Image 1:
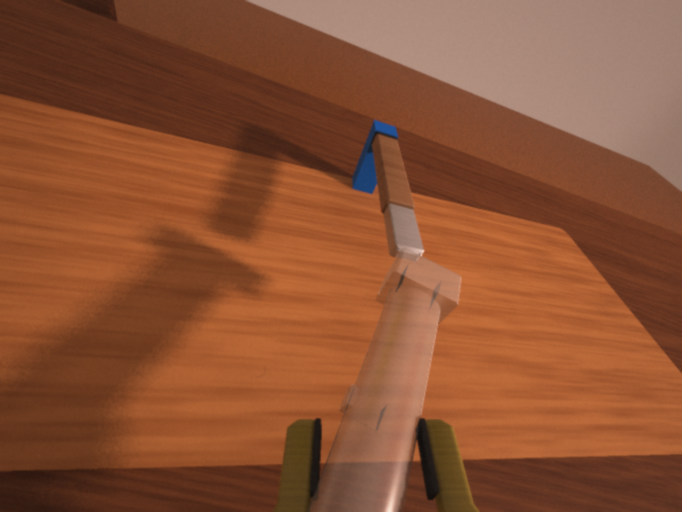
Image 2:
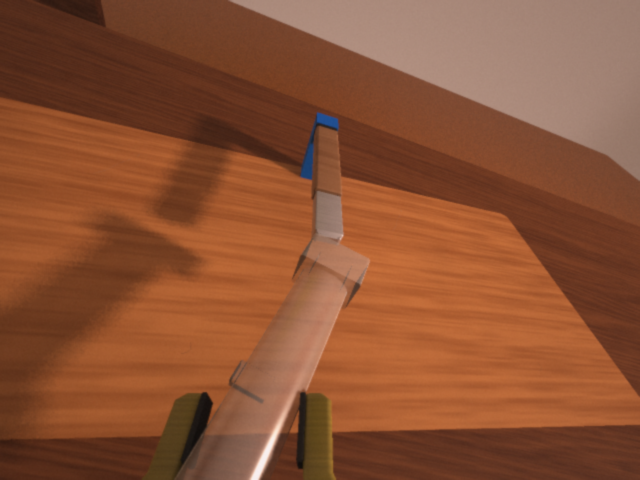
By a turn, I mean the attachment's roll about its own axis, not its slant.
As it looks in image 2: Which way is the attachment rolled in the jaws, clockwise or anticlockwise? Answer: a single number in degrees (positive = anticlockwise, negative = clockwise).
-16.9

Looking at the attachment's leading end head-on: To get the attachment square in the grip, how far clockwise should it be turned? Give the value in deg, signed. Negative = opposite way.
16.9

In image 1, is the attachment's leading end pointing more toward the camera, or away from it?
Away
